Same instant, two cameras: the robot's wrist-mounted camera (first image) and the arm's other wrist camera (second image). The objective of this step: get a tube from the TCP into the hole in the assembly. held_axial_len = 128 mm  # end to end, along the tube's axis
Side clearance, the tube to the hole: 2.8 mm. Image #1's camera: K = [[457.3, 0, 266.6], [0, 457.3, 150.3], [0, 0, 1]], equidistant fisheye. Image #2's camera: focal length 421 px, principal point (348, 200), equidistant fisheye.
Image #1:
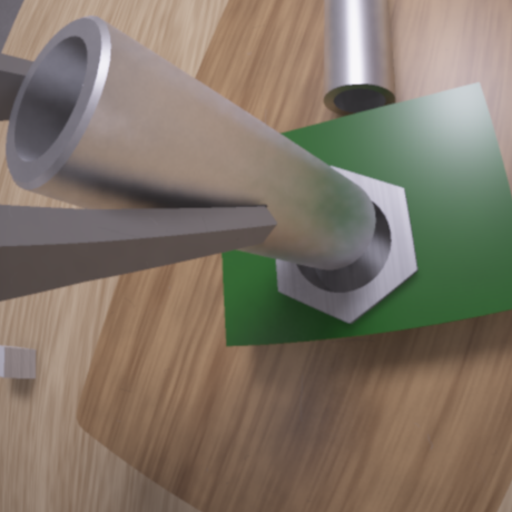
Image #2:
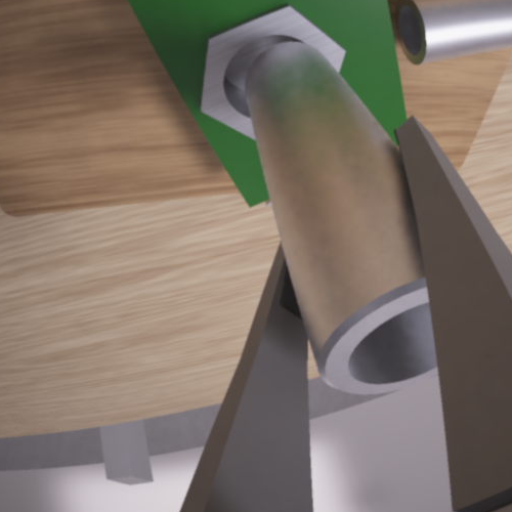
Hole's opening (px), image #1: (340, 241)
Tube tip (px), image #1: (331, 223)
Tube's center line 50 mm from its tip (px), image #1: (263, 194)
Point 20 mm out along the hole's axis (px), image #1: (326, 232)
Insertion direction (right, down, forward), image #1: [0.41, 0.36, 0.84]
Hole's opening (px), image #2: (272, 79)
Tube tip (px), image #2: (289, 84)
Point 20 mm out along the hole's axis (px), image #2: (282, 103)
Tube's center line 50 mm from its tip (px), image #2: (317, 141)
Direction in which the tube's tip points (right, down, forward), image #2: [-0.29, -0.59, 0.75]
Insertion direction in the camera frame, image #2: [-0.33, -0.70, 0.63]
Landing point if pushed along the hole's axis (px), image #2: (284, 74)
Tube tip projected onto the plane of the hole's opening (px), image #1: (338, 228)
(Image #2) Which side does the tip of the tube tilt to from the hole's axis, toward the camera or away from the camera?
Away
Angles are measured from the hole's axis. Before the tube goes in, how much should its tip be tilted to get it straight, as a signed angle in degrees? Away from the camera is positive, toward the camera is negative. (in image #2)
-9.2°
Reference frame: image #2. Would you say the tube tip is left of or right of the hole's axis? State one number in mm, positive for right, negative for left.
5.9
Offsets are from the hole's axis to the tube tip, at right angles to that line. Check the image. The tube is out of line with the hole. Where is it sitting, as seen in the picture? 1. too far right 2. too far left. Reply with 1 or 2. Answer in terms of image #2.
1
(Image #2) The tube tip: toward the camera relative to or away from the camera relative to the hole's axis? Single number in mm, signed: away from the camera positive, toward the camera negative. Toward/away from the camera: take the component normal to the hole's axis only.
-0.3
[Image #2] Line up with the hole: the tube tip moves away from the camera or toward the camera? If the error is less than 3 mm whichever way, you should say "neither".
neither
